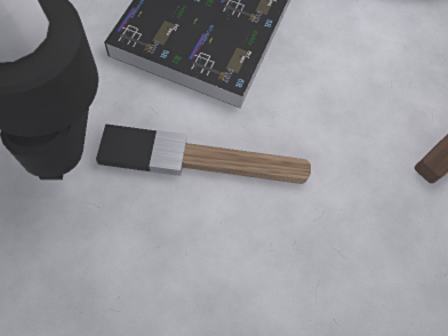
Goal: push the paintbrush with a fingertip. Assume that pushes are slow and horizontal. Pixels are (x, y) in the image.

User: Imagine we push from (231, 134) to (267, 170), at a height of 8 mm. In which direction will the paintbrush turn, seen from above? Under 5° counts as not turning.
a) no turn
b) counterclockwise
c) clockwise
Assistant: c
